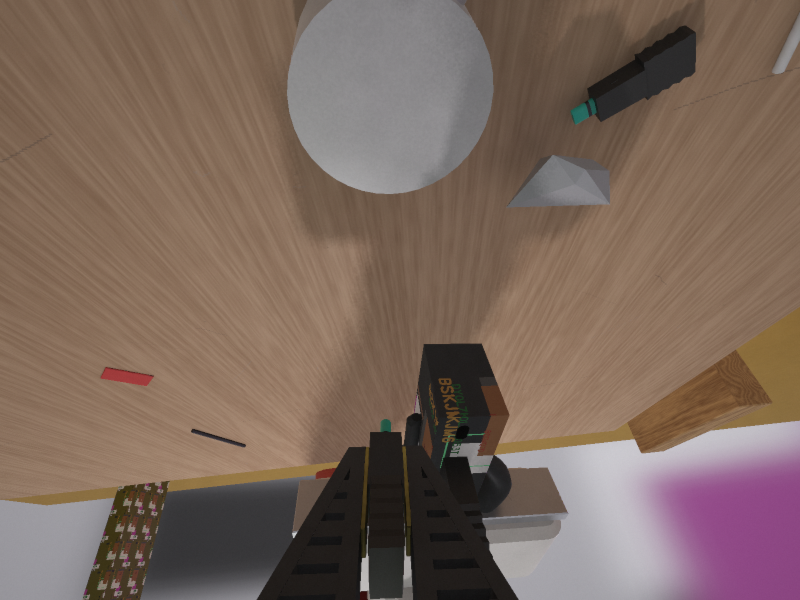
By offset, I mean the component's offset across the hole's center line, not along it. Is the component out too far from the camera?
No
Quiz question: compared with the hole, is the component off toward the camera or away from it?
Toward it
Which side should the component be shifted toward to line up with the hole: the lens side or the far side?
the far side
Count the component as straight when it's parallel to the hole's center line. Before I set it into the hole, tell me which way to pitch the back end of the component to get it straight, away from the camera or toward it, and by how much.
Away from the camera by 16°
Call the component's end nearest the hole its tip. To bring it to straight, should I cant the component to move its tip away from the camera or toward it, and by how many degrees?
Tip toward the camera, 16°
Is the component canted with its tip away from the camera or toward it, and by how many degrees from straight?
Tip away from the camera, 16°
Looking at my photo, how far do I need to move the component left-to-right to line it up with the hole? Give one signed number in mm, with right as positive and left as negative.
+21.6 mm
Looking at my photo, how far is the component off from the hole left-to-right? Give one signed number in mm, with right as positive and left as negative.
-21.6 mm
